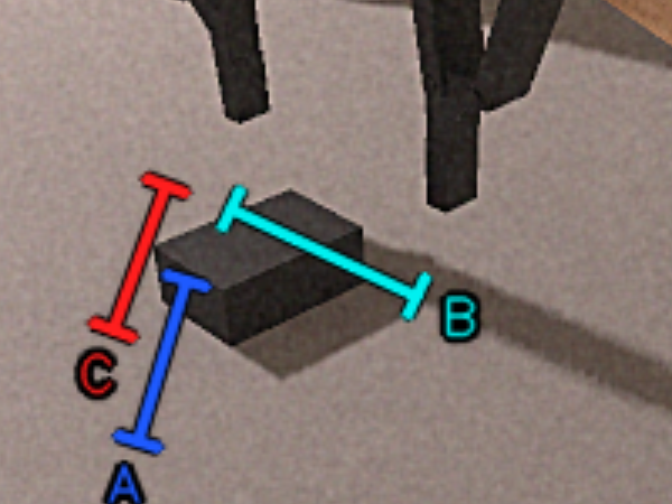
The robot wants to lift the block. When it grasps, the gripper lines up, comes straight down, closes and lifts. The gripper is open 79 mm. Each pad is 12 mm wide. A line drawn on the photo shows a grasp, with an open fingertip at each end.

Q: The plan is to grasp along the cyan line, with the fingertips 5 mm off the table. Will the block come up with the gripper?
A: Yes
